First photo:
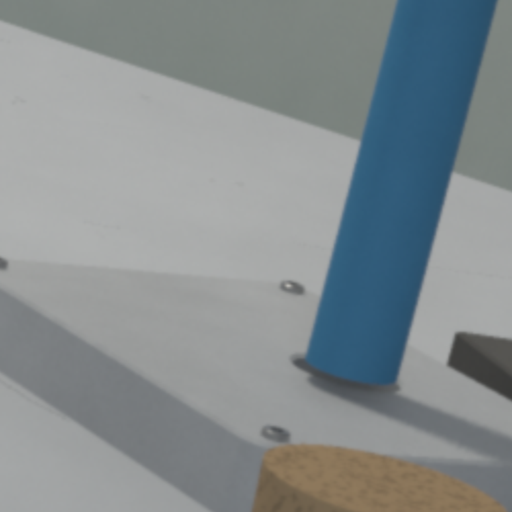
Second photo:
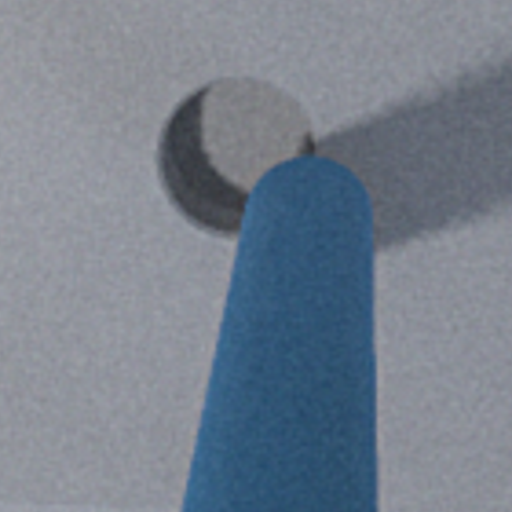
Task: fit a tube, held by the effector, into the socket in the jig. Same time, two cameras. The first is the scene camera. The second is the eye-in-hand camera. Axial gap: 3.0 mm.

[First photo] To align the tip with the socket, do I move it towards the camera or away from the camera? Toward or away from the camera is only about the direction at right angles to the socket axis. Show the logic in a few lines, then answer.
The first photo: tip at (351, 369), socket at (347, 372)
The second photo: tip at (308, 219), socket at (237, 159)
Let g be the gap along the axis, d the offset away from the first photo's camera, and s the offset to the right in the first photo
s ≈ 0.4 mm
In the first photo it looks 0.6 mm out along the axis: 0.97 g + 0.22 d = 0.6
In the second photo it looks 9.6 mm across the axis (right is positive): -0.9 d + 0.43 s = 9.6
Solving: g = 3.0 mm, d = -10.5 mm
Final answer: away
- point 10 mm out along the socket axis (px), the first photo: (362, 313)
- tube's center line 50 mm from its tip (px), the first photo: (430, 64)
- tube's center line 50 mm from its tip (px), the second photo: (293, 375)
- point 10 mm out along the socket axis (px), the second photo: (232, 182)
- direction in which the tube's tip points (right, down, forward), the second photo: [0.12, -0.45, 0.88]
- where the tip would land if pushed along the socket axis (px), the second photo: (309, 212)
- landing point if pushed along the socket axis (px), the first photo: (346, 387)
